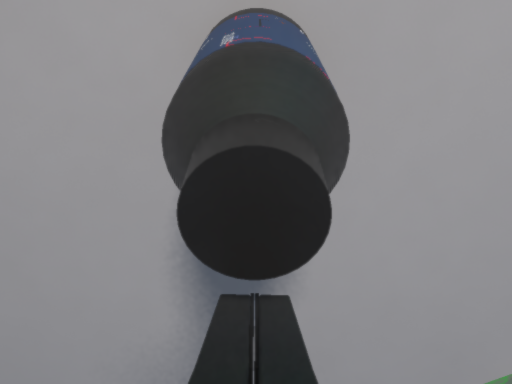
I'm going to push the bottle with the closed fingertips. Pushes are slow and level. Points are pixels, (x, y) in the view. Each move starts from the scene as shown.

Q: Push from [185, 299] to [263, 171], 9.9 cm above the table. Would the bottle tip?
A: Yes.

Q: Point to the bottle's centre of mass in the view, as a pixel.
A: [256, 108]

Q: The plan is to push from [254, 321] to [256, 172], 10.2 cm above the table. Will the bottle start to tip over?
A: Yes.
